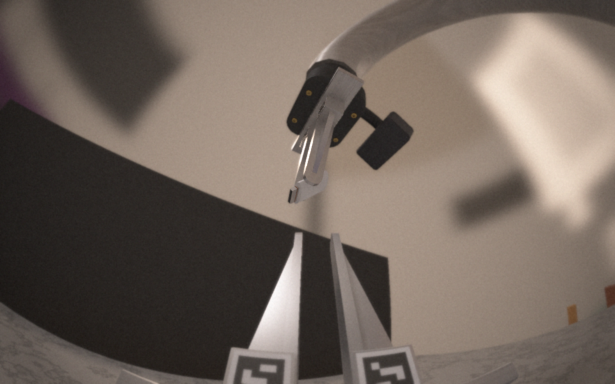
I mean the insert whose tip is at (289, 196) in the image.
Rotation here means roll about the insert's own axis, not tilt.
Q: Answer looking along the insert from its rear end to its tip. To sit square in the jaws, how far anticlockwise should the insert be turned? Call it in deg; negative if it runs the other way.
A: +19
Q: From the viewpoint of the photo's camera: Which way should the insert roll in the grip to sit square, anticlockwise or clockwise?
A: clockwise
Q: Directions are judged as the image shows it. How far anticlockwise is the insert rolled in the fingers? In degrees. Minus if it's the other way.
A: +19
